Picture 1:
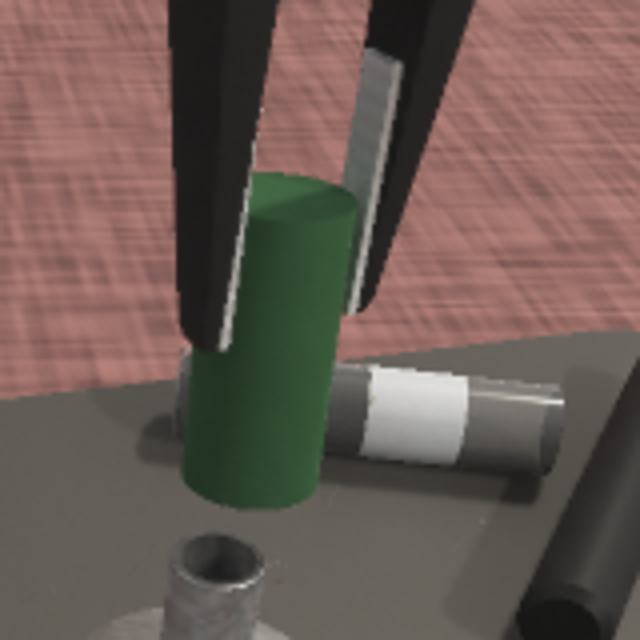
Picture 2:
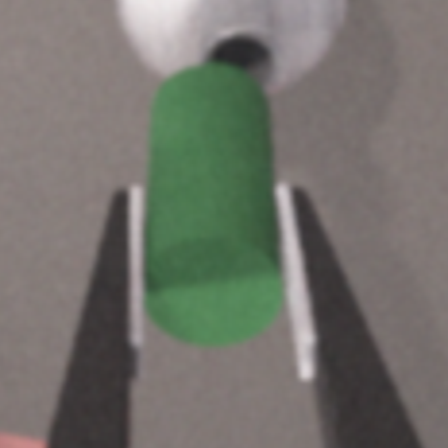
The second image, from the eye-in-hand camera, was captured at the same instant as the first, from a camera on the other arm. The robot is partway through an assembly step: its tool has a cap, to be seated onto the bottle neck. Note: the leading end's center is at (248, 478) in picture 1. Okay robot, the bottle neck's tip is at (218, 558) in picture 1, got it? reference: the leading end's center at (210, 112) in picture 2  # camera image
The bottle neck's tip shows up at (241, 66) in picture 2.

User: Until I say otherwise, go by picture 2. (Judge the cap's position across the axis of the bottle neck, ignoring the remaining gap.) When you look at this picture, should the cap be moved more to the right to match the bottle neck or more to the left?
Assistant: right
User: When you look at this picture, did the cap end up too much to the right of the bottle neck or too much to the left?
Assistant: left
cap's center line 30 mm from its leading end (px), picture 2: (211, 283)
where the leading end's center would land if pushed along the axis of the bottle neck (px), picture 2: (207, 80)
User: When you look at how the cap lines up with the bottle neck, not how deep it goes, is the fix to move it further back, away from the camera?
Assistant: No
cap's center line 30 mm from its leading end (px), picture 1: (279, 209)
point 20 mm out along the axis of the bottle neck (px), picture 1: (240, 403)
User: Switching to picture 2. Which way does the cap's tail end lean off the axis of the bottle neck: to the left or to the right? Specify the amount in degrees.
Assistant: left, 3°
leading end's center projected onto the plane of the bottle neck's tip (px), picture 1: (239, 537)
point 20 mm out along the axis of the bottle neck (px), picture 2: (253, 149)
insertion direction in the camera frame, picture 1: [-0.08, 0.75, 0.66]
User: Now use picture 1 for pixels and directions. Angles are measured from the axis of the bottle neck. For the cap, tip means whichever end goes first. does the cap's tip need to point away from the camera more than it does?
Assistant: yes
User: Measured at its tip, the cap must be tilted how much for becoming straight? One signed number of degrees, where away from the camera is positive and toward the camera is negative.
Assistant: +6°
